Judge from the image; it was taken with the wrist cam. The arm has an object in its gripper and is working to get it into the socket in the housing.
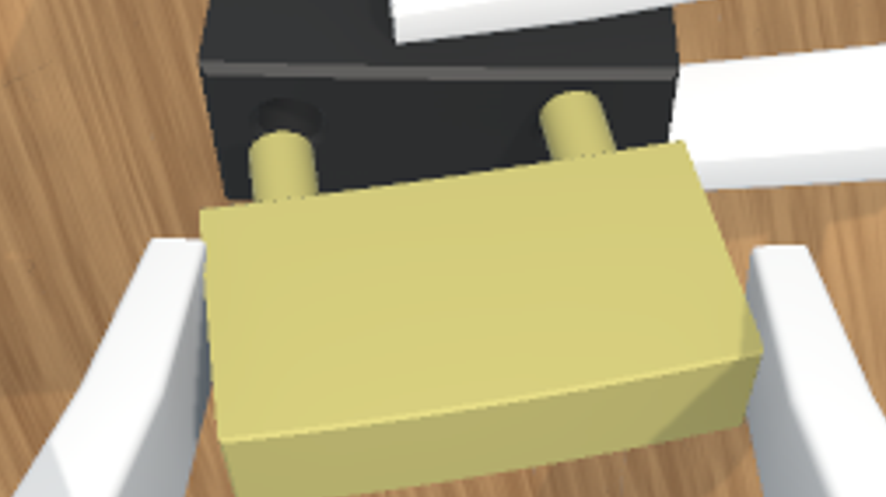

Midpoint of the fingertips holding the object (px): (477, 312)
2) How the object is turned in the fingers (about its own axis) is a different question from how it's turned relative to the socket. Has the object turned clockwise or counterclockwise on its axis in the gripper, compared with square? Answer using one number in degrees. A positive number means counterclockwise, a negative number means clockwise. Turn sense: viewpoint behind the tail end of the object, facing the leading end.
+0.3
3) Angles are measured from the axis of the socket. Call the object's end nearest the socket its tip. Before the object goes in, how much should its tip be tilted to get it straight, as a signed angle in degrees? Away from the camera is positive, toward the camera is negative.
-3.4°
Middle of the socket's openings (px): (429, 127)
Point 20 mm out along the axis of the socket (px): (424, 258)
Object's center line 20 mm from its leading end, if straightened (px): (420, 266)
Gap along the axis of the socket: 4.4 mm
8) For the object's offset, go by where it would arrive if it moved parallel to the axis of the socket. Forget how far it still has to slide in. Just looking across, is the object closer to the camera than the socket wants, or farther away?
closer
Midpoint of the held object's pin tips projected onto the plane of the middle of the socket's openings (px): (427, 102)
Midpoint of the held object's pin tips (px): (426, 130)
